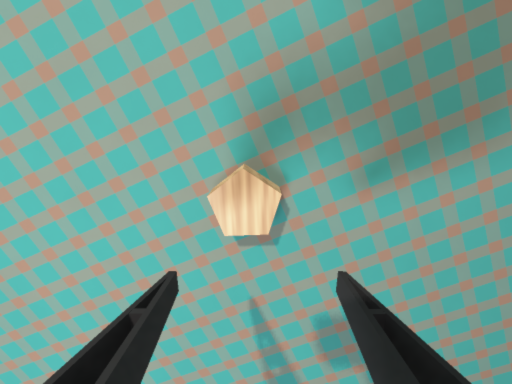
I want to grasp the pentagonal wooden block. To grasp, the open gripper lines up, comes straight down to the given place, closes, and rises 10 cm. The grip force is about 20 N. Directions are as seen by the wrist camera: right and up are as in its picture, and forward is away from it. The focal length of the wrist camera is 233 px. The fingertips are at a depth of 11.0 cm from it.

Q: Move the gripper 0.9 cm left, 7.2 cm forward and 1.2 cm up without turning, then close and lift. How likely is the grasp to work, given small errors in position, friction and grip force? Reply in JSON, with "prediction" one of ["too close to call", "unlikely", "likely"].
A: {"prediction": "too close to call"}
